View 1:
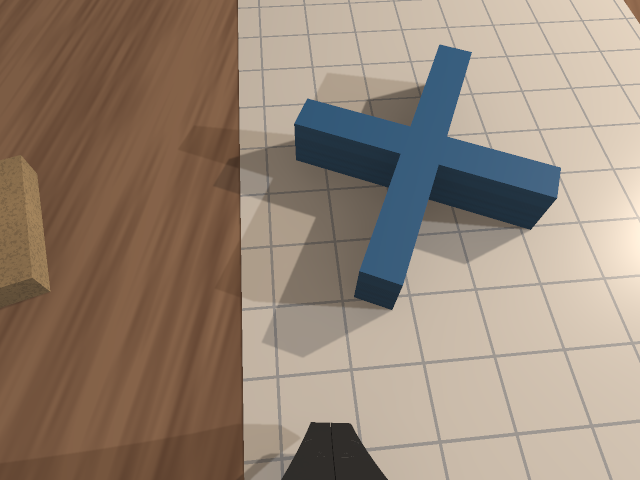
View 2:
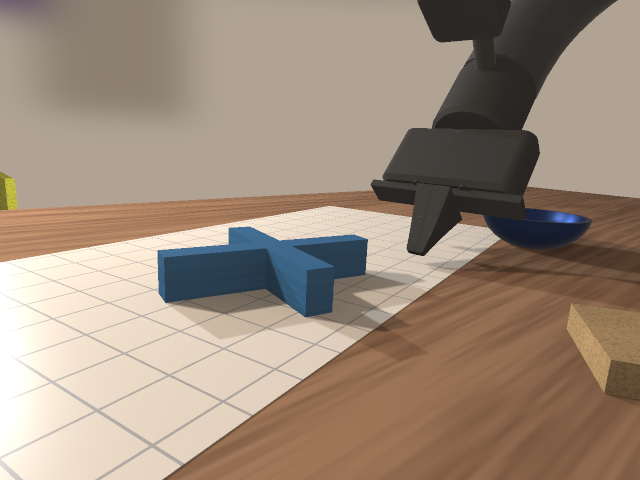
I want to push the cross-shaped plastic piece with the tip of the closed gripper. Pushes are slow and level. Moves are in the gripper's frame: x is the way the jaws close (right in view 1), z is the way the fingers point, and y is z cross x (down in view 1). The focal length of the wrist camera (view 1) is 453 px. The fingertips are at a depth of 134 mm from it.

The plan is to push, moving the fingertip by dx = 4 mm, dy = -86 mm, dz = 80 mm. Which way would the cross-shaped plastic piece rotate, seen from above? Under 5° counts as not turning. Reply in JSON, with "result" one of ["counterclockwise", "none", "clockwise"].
{"result": "clockwise"}

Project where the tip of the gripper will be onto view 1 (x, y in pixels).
(344, 129)

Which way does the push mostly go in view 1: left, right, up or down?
up

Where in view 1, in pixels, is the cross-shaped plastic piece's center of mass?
(418, 163)

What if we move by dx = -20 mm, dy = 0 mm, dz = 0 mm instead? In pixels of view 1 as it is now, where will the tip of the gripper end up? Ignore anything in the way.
(263, 426)
